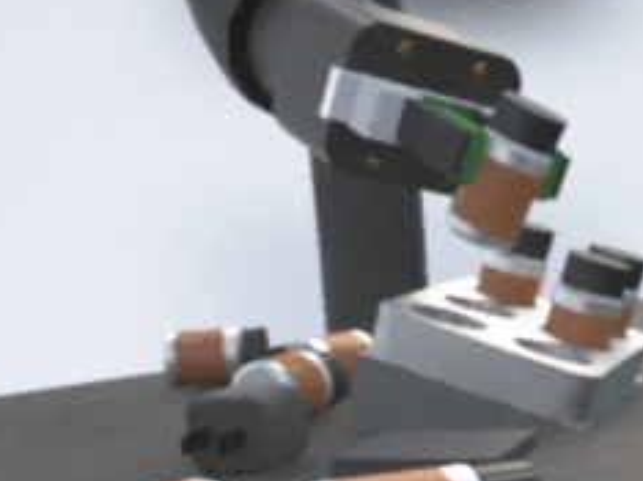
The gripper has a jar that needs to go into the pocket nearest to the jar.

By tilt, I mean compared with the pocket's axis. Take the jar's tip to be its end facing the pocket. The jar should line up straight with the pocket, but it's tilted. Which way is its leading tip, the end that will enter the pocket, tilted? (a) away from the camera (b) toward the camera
a
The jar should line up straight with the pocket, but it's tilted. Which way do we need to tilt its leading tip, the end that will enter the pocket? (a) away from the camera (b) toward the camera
b
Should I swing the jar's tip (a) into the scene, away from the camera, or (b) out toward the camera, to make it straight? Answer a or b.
b
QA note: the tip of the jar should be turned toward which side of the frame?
Right
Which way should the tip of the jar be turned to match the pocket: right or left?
Right
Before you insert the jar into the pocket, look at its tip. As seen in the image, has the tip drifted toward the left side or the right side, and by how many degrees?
The left side, 9 degrees
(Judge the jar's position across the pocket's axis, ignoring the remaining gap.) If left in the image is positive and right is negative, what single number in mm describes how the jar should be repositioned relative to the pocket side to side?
+1.6 mm
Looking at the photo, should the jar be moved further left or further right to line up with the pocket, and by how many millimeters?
Further left, 1.6 mm
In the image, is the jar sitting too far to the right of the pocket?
Yes
